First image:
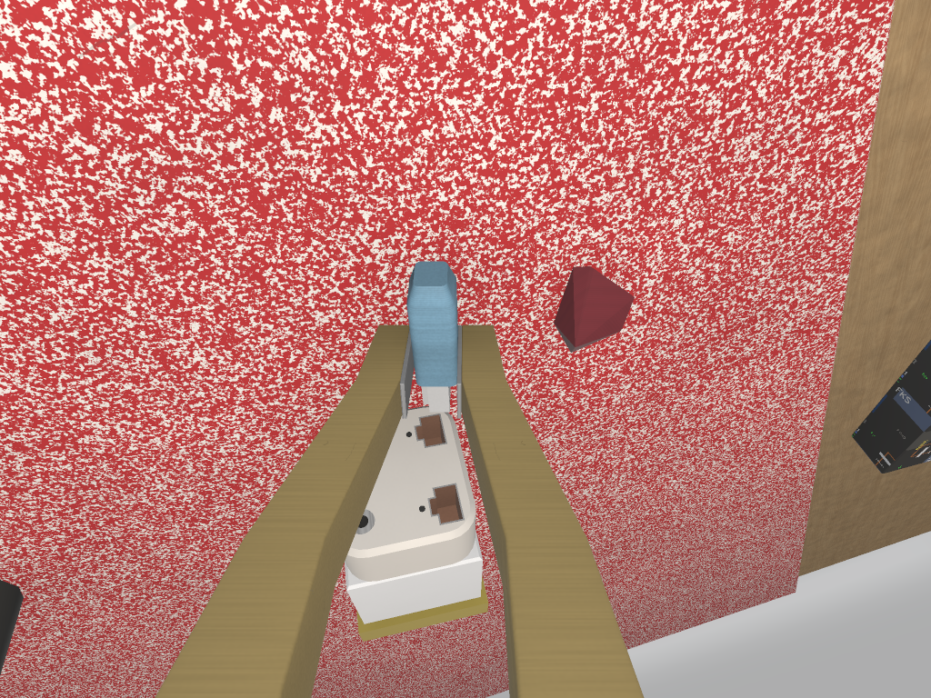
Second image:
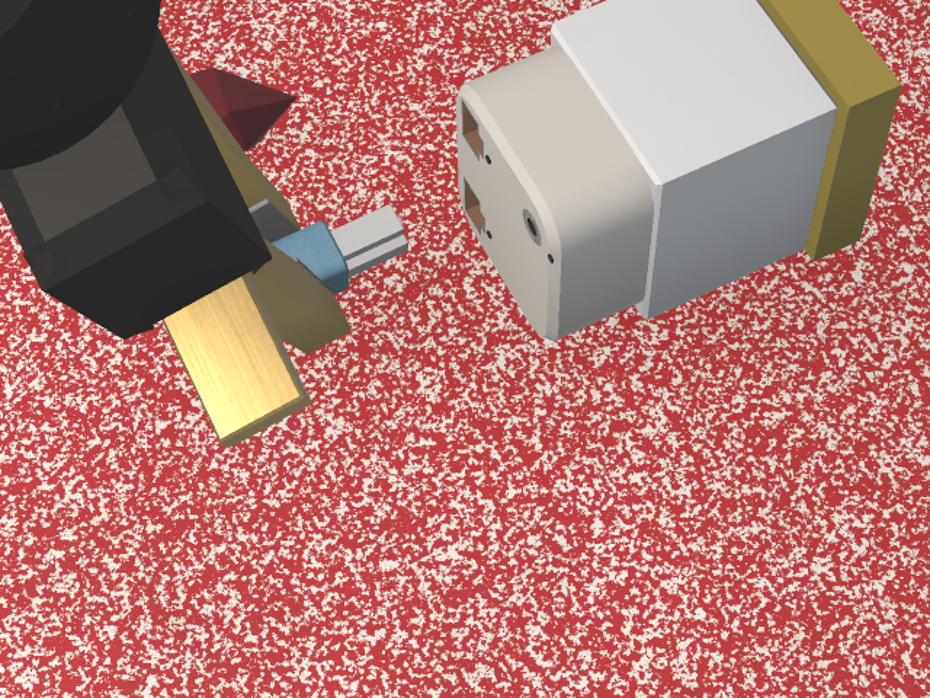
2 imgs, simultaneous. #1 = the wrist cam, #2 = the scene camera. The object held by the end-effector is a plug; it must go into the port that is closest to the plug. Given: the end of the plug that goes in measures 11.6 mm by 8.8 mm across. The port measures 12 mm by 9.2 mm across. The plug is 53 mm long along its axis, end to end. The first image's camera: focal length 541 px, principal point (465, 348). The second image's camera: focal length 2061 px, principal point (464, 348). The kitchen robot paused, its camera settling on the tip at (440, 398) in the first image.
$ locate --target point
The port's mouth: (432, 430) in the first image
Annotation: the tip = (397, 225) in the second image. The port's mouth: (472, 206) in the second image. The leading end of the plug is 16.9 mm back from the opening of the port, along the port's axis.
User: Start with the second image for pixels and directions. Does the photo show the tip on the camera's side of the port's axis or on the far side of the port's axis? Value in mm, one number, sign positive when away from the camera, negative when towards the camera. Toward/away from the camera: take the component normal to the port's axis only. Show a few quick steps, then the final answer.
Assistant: The second image: tip at (397, 225), port at (472, 206)
The first image: tip at (440, 398), port at (432, 430)
Let g be the gap along the axis, d the offset away from the second image's camera, and s the offset downward in the second image
s ≈ -2.6 mm
In the second image it looks 17.0 mm out along the axis: 0.97 g + 0.25 d = 17.0
In the first image it looks 10.1 mm out along the axis: 0.54 g + 0.76 d + 0.37 s = 10.1
Solving: g = 16.9 mm, d = 2.6 mm
Final answer: 2.6

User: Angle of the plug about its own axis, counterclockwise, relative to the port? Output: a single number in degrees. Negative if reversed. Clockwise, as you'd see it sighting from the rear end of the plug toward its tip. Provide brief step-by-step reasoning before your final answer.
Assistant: Across its tip, its midline runs from (388, 209) to (406, 242)
Matched to the port, that would run from (388, 211) to (406, 240)
So it's rolled about 12° clockwise
Final answer: -12

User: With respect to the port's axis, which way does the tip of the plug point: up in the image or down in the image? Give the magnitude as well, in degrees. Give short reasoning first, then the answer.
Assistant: Tip at (397, 225)
20 mm back along its center line: (316, 263)
If it were straight, that would be at (315, 260)
The difference has a component of 2.4 px down in the image
At about 4.56 px/mm, that's 2.4 / 4.56 = 0.5 mm
Its rear end leans asin(0.5 / 20) = 1° that way, so its tip points up in the image
Final answer: Up, 1 degree

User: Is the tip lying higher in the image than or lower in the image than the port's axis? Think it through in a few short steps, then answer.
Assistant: Tip at (397, 225), port at (472, 206)
Gap along the axis ≈ 16.9 mm
Pushed straight in, it lands at (465, 196)
Its miss has a component of 11.5 px up in the image
Scale that way ≈ 4.49 px/mm
Offset = 11.5 / 4.49 = 2.6 mm
Final answer: Higher
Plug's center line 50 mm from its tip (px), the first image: (431, 281)
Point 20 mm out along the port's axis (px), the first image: (429, 397)
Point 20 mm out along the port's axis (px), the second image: (391, 240)
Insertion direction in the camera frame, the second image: [0.89, -0.40, 0.22]
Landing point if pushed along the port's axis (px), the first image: (442, 426)

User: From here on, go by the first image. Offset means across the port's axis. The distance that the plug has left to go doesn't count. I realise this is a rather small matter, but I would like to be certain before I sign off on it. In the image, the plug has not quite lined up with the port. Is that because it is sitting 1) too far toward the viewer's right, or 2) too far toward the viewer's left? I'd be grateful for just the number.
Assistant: 1

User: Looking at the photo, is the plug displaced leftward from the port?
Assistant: No

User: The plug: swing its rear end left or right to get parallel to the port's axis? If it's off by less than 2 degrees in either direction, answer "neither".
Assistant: neither

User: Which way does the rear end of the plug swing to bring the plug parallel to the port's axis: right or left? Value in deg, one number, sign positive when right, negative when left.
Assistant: 0
